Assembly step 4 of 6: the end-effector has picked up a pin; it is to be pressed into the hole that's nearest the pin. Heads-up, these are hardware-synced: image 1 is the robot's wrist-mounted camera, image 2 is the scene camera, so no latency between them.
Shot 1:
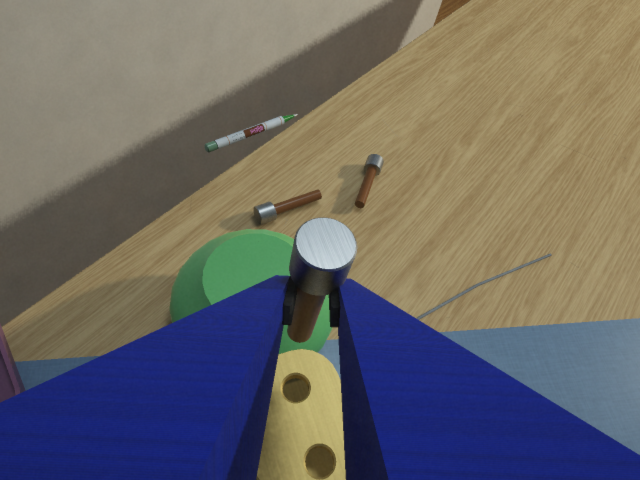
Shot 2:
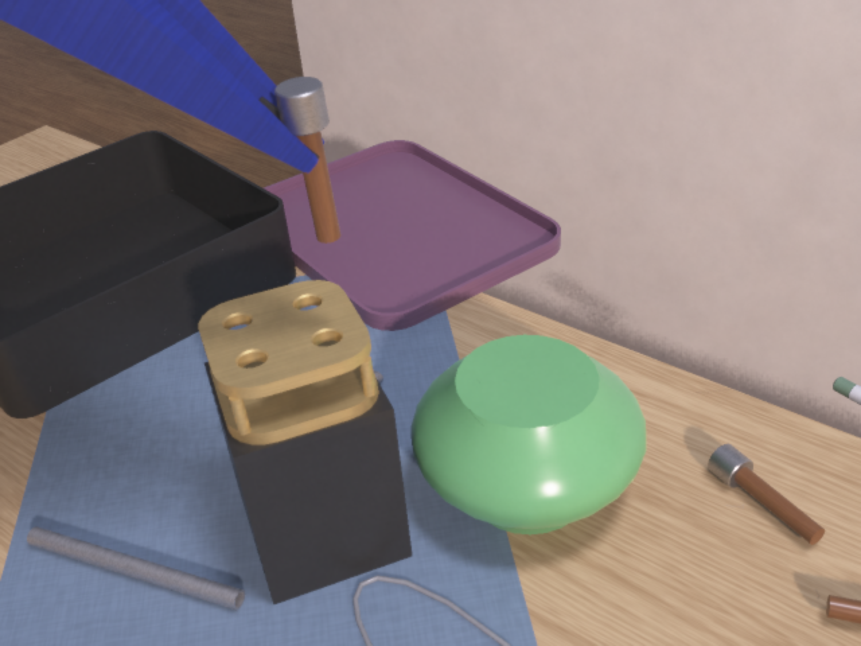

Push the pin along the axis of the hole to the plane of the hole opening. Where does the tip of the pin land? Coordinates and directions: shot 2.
(346, 335)

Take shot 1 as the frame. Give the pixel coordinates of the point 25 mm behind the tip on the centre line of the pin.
(308, 300)

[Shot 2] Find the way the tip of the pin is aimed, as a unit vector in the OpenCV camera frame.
[0.11, 0.79, 0.61]

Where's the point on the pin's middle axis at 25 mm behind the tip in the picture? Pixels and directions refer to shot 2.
(316, 176)

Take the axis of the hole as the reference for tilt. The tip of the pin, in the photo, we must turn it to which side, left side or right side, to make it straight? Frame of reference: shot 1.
right

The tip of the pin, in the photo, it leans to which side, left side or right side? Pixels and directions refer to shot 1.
left

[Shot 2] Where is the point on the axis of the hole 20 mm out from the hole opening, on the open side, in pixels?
(318, 293)

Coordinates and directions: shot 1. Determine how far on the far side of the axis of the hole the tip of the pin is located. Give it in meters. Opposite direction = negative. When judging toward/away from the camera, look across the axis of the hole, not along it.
0.0076

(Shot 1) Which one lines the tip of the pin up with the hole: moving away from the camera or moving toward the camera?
toward

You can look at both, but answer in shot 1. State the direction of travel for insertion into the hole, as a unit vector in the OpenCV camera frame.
[-0.07, 0.55, 0.83]

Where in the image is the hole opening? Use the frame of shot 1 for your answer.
(295, 387)

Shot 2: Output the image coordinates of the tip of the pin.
(328, 236)

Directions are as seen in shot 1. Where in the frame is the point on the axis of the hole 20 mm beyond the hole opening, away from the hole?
(296, 373)

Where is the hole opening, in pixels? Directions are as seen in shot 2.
(326, 337)

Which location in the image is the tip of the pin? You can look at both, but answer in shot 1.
(299, 330)

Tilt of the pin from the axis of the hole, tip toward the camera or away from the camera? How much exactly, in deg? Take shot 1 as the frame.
0 degrees

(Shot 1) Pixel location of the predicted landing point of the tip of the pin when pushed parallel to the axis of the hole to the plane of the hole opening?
(296, 369)

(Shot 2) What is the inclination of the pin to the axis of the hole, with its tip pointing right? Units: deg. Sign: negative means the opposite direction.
1
